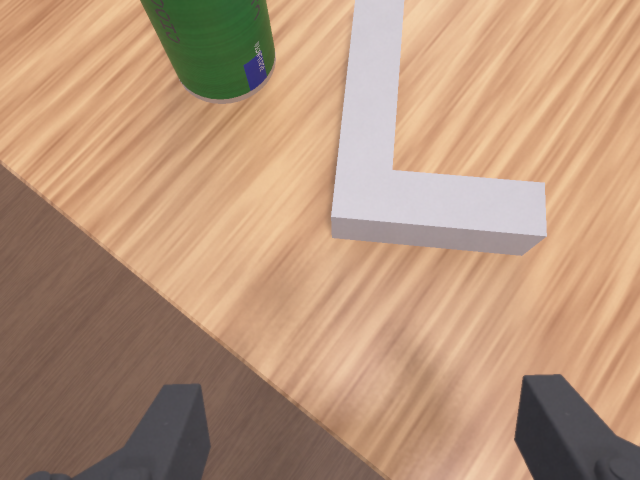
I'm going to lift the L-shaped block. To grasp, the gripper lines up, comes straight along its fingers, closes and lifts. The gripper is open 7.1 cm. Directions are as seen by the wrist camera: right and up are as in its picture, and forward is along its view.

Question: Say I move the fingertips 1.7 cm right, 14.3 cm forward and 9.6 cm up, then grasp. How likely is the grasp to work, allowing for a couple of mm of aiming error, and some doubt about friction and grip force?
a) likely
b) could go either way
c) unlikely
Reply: c

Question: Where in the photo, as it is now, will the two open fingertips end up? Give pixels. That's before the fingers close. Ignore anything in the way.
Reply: (302, 134) and (438, 129)

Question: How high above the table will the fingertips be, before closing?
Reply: 3.9 cm

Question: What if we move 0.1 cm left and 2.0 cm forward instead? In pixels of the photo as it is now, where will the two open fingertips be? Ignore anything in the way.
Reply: (218, 389) and (482, 382)

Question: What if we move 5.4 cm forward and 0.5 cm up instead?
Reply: (243, 345) and (452, 339)

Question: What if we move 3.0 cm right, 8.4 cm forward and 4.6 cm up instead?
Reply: (329, 226) and (507, 219)
